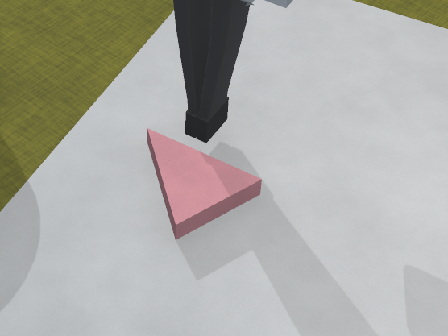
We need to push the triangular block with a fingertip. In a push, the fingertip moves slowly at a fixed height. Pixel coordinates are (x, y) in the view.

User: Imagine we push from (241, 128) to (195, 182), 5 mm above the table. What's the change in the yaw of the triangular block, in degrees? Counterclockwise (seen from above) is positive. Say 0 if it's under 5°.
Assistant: 0
